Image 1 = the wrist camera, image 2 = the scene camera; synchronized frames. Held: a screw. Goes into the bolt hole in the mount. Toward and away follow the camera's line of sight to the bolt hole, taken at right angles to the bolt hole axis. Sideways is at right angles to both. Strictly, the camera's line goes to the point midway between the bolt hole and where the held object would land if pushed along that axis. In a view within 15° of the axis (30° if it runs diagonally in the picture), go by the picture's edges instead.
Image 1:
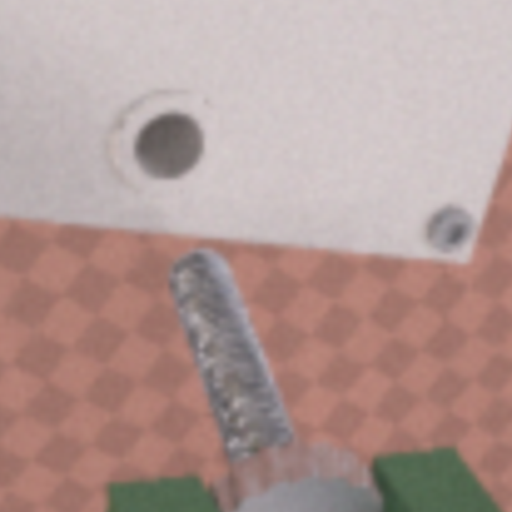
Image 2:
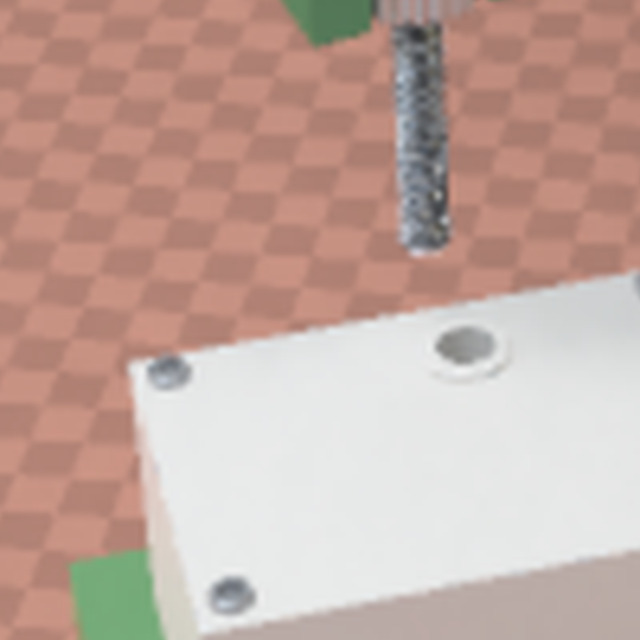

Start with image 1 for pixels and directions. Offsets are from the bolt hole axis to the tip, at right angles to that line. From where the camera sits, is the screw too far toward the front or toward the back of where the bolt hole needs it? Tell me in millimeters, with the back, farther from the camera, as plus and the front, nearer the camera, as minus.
+10.6 mm
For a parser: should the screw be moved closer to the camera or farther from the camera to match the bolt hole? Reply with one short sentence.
It should be moved closer to the camera.
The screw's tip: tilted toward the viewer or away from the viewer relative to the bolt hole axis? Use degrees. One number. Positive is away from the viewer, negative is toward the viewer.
-3.4
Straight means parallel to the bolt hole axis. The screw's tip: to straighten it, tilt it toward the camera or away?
Away, by 3.4°.
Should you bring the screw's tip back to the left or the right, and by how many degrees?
The left, 6.6°
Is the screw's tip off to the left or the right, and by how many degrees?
The right, 6.6°
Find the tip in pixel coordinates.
[197, 273]
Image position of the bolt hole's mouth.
[169, 146]
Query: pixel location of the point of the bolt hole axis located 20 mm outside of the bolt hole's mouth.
[216, 215]
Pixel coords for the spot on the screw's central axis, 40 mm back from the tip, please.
[277, 493]
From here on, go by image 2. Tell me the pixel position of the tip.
[425, 243]
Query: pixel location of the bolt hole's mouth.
[465, 345]
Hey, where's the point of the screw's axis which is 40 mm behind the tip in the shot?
[416, 11]
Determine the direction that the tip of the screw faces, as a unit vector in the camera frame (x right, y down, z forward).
[0.01, 0.91, 0.41]
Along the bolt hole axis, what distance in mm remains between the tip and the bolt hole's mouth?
12.1 mm
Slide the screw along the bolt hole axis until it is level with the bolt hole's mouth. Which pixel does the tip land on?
[429, 305]
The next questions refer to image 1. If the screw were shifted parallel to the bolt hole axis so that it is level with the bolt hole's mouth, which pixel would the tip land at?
[171, 230]
